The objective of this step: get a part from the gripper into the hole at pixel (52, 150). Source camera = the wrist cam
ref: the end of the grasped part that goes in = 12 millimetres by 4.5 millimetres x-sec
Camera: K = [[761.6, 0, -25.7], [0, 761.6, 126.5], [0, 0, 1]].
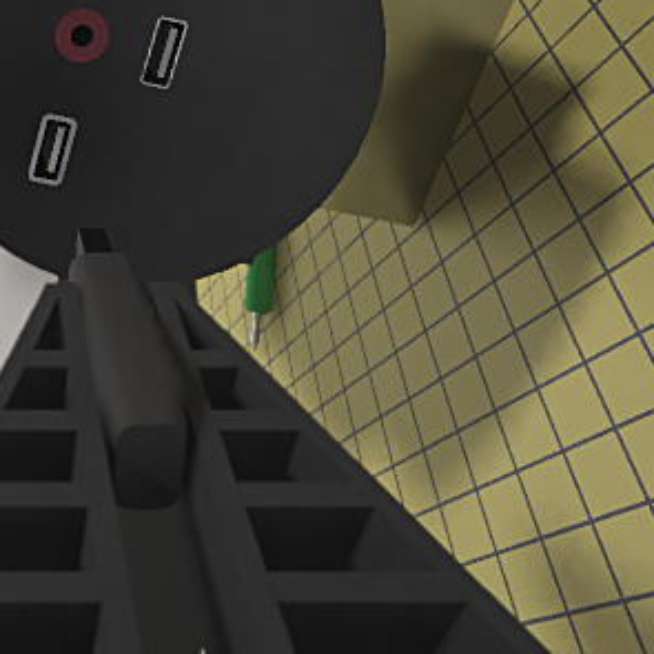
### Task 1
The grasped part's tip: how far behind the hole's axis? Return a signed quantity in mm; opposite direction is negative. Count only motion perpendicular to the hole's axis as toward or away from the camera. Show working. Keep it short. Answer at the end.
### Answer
Tip at (89, 259), hole at (52, 150)
Gap along the axis ≈ 27.1 mm
Pushed straight in, it lands at (70, 193)
Its miss has a component of 46.8 px away from the viewer
Scale that way ≈ 4.62 px/mm
Offset = 46.8 / 4.62 = 10.1 mm
=> 10.1

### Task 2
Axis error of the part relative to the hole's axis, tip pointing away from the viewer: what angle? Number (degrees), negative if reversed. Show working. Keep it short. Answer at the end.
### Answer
If it were straight, the part would be seen about 30° from end-on
It's seen about 30° from end-on
Its back end leans 30 - 30 = 0°
=> 0

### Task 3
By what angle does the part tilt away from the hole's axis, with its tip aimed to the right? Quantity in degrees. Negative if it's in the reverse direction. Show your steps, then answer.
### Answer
Tip at (89, 259)
30 mm back along its center line: (121, 372)
If it were straight, that would be at (121, 372)
The difference has a component of 0.0 px to the left
At about 7.7 px/mm, that's 0.0 / 7.7 = 0.0 mm
Its back end leans asin(0.0 / 30) = 0° that way
=> 0

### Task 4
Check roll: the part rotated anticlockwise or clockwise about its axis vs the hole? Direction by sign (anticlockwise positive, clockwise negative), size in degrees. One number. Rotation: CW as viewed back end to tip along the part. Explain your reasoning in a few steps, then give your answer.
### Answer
Across its tip, its midline runs from (75, 259) to (102, 259)
Matched to the hole, that would run from (76, 257) to (102, 262)
So it's rolled about 12° anticlockwise
=> 12

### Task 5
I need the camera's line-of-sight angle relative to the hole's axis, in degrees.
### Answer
21

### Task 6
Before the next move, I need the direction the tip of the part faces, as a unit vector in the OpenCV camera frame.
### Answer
[0.00, -0.33, 0.95]

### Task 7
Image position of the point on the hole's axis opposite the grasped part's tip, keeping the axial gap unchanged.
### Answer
(67, 208)
